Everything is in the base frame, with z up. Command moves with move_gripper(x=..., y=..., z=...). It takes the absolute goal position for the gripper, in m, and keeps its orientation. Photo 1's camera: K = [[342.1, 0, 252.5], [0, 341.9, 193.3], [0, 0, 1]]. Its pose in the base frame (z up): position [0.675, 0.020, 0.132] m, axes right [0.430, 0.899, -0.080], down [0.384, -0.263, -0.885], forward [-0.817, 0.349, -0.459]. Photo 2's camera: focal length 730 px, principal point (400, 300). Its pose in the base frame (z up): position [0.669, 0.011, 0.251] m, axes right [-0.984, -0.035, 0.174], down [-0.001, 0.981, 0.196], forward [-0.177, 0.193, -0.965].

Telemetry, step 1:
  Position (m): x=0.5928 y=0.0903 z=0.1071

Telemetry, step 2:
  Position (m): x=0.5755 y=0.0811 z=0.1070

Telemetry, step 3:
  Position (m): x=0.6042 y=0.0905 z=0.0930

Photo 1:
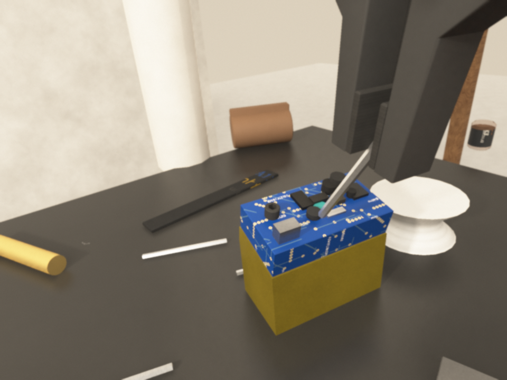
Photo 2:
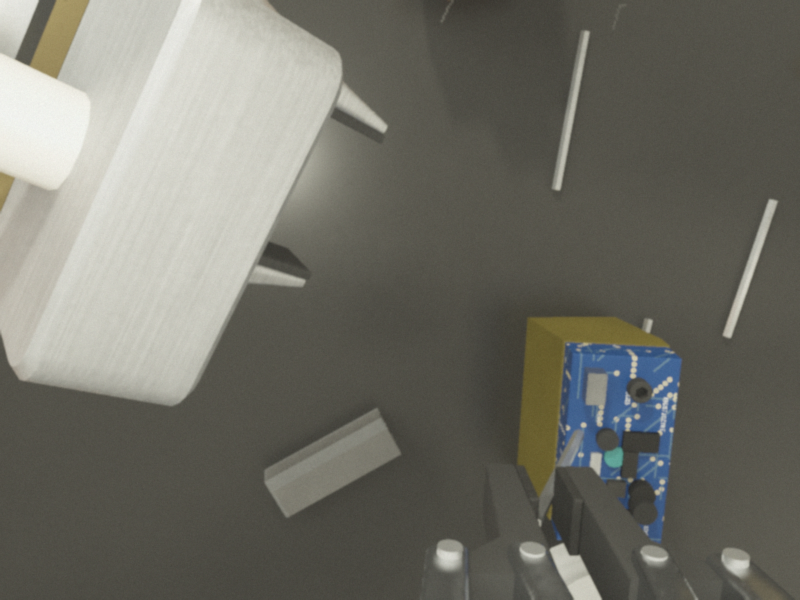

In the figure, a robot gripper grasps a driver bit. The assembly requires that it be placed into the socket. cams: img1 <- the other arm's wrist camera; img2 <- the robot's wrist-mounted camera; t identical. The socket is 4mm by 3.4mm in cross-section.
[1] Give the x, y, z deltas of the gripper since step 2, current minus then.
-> x=0.0287 y=0.0094 z=-0.0140

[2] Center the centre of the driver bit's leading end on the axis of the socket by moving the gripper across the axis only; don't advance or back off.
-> move_gripper(x=0.5860, y=0.0789, z=0.0974)
